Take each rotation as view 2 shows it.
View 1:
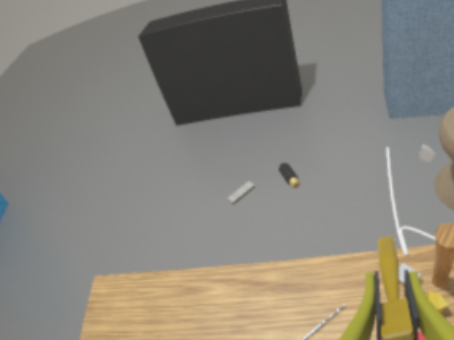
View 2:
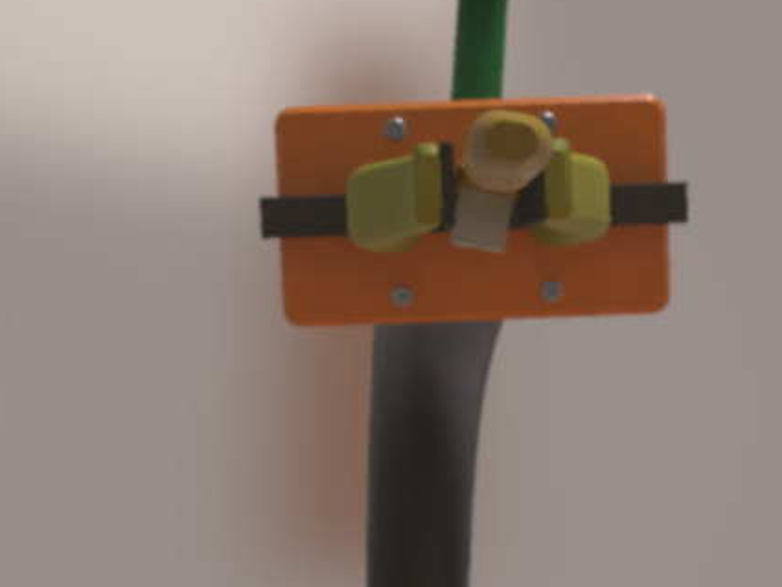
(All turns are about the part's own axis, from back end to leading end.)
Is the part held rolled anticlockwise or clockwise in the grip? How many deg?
clockwise, 12.0°
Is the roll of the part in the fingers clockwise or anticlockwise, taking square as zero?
clockwise
